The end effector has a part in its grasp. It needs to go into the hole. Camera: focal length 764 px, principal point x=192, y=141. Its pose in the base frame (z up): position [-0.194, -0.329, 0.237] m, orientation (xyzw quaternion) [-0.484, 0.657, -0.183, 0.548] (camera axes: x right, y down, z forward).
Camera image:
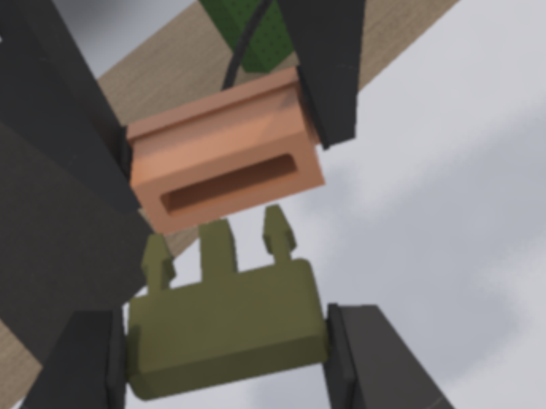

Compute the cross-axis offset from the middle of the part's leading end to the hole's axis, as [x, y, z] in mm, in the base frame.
[0.7, -1.4, -4.4]
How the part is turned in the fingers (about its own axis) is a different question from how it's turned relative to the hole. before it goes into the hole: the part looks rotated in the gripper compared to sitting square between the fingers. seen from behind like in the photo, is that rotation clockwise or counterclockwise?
counterclockwise
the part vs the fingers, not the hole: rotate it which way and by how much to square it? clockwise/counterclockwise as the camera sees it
clockwise, 16°
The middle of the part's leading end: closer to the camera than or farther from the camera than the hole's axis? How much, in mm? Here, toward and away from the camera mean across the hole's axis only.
3.2 mm closer
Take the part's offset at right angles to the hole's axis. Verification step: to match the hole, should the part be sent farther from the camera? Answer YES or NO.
YES
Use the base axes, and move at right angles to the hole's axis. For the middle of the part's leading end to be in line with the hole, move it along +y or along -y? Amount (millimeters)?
1.4 mm -y
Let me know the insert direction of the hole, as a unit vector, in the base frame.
[0.99, 0.00, 0.15]
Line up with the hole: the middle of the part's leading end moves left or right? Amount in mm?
3.4 mm right
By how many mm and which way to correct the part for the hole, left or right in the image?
3.4 mm right
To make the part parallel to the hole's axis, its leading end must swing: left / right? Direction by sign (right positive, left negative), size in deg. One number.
1
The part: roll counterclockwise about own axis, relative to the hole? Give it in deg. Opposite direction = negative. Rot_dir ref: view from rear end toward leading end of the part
-5
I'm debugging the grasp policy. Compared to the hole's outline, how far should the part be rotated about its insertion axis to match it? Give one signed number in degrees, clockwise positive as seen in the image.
-5°
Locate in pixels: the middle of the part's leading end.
x=216, y=230
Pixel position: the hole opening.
x=228, y=186
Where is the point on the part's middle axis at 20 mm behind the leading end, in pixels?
x=222, y=299
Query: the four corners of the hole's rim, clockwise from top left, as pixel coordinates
x=157, y=195, x=291, y=151, x=301, y=176, x=169, y=218
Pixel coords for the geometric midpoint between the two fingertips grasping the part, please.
x=224, y=333
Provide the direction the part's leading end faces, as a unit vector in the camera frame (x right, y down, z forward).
[-0.02, -0.55, 0.84]
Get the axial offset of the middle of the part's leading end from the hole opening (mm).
19.4
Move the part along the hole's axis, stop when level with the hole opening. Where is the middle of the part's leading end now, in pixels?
x=213, y=175
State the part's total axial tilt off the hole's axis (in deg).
1
